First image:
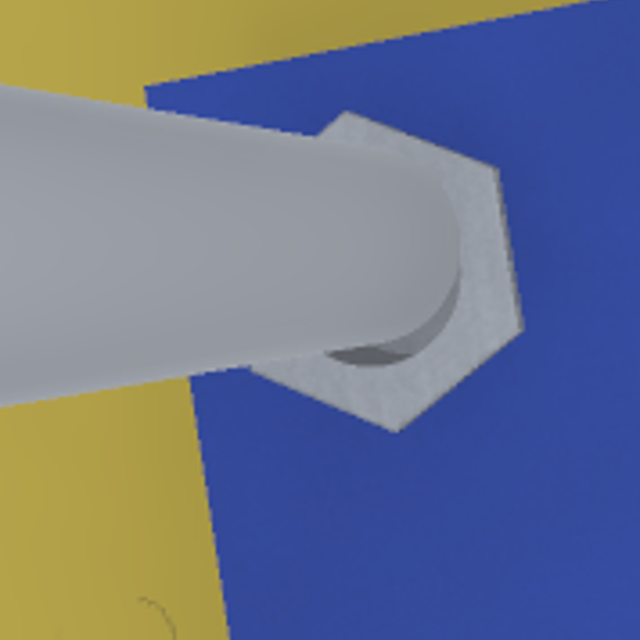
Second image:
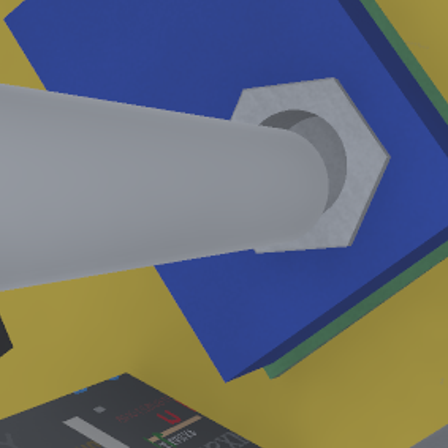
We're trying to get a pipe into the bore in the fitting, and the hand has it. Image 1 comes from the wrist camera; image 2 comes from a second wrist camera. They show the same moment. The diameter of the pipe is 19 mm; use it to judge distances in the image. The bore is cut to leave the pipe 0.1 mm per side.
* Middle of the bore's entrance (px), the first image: (368, 271)
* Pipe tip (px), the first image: (365, 245)
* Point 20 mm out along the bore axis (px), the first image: (300, 281)
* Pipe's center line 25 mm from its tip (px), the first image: (261, 245)
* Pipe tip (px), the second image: (272, 186)
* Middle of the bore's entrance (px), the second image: (293, 166)
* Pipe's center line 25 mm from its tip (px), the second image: (210, 186)
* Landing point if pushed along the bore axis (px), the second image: (289, 186)
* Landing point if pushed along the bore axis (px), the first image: (388, 243)

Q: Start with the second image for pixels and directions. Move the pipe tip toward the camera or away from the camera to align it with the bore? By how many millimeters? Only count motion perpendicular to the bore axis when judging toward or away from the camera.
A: 0.4 mm toward

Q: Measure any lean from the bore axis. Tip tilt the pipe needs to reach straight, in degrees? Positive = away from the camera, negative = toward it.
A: -3°

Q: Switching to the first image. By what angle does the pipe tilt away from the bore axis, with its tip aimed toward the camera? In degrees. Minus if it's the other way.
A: 2
